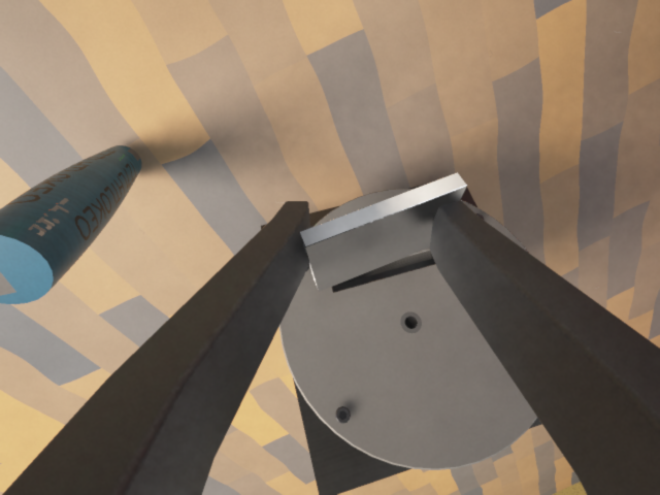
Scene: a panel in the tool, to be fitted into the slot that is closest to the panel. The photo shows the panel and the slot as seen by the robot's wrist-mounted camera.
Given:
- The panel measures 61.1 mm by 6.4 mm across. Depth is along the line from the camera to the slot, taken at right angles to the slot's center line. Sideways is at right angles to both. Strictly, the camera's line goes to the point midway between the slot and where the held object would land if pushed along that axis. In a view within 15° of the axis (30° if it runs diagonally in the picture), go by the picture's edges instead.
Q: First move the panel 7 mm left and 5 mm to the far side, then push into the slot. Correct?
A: No. That move goes the wrong way. Tilt the panel's back end 5.1 degrees right and 2.3 degrees to the near side, pivoting on its leading end. Roll it 6.0 degrees clockwise, as seen from its back end. Shift the panel 7 mm right and 5 mm to the far side. Then push it straight in.
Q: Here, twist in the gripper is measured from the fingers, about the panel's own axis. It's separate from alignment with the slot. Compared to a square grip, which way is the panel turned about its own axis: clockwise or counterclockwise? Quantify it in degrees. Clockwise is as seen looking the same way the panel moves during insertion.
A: 23.5 degrees counterclockwise
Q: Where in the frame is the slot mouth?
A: (390, 268)
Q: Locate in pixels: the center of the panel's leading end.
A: (376, 261)
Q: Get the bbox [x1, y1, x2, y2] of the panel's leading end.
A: [313, 233, 438, 291]
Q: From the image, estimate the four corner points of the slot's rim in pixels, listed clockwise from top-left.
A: (329, 277), (444, 245), (450, 259), (333, 291)
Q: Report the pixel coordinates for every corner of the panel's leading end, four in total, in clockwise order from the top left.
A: (313, 279), (431, 233), (438, 244), (318, 291)
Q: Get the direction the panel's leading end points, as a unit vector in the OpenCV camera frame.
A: [0.07, 0.45, 0.89]
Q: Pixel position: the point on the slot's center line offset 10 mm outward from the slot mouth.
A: (394, 261)
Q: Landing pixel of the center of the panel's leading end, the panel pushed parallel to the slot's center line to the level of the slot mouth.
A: (373, 270)
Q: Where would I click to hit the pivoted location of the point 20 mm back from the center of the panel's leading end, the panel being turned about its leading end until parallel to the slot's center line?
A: (382, 245)
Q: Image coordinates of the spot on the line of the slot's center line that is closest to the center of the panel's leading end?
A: (395, 259)
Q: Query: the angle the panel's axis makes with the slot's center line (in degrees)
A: 5.6
